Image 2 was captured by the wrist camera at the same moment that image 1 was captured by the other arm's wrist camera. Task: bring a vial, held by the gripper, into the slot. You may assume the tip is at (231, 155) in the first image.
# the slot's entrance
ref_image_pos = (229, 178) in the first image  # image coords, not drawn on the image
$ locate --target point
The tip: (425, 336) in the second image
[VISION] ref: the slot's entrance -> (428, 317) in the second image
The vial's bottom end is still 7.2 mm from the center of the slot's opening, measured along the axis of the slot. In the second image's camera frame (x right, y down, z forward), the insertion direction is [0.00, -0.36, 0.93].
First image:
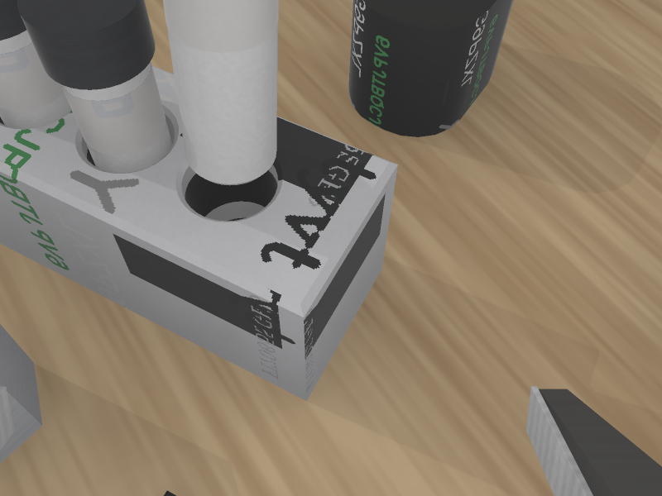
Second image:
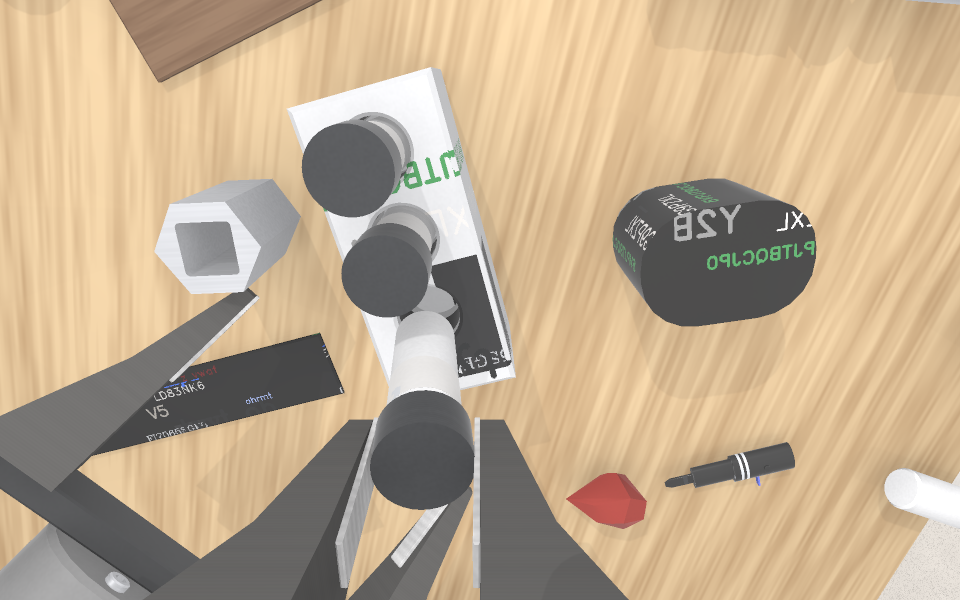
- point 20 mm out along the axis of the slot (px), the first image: (213, 86)
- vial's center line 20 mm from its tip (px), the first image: (224, 44)
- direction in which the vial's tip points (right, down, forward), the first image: [-0.07, 0.60, 0.80]
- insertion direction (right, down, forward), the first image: [-0.02, 0.55, 0.84]
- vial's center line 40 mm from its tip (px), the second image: (423, 435)
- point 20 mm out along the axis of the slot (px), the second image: (420, 353)
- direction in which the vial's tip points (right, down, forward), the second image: [-0.08, -0.36, 0.93]
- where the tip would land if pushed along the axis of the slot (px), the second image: (427, 323)
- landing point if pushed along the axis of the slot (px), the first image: (236, 185)
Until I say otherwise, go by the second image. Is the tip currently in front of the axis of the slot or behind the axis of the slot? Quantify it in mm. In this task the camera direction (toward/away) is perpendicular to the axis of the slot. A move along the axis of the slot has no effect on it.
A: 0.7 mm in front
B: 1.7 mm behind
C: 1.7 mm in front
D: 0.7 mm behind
B
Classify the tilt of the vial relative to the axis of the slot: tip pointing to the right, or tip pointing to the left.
left
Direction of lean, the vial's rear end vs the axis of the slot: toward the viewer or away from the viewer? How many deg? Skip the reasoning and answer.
toward, 1 degree
